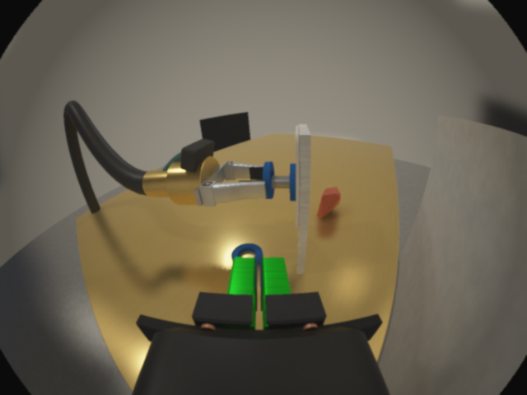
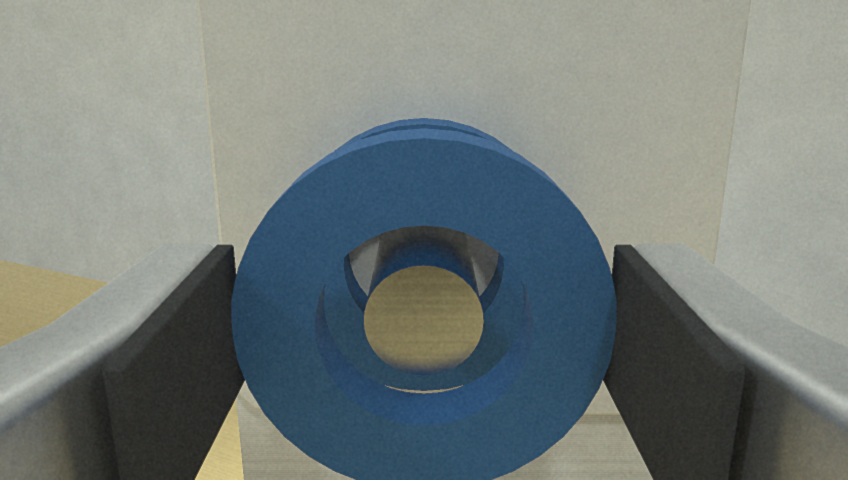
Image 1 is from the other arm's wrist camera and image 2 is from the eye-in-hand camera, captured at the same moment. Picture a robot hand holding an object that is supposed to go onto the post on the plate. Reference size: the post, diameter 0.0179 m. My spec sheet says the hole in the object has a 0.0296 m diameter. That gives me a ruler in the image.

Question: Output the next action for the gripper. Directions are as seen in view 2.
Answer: It's lined up and straight, so slide it straight on.
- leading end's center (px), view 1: (272, 180)
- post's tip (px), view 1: (272, 182)
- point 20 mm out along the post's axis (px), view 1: (258, 182)
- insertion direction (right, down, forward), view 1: [0.98, 0.02, -0.18]
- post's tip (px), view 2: (423, 321)
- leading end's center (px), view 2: (424, 304)
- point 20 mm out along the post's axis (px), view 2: (423, 391)
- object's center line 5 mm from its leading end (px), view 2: (424, 318)
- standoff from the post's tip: 0.2 mm
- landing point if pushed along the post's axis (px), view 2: (424, 304)
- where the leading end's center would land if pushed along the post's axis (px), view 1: (272, 180)

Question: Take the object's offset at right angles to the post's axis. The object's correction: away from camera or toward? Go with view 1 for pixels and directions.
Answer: Away from the camera.
